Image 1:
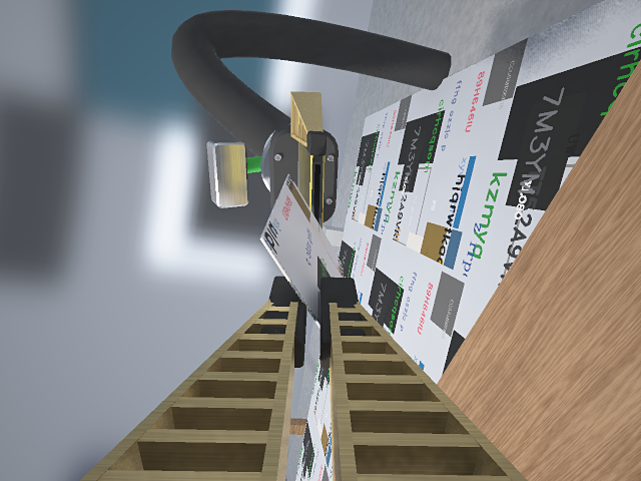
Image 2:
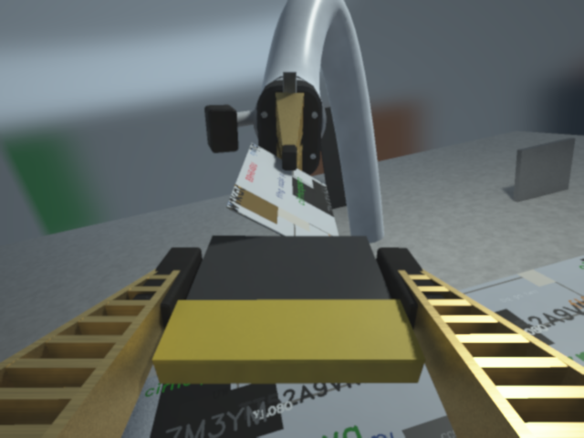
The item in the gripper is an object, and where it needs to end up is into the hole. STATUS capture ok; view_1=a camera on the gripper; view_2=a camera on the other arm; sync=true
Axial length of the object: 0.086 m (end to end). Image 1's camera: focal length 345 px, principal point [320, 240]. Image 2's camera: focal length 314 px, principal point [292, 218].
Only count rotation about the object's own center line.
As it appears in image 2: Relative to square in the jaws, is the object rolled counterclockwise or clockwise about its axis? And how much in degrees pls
Clockwise, 30.9°
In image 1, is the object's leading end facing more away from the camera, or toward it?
Away
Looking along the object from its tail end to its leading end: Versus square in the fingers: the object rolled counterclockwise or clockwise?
Counterclockwise
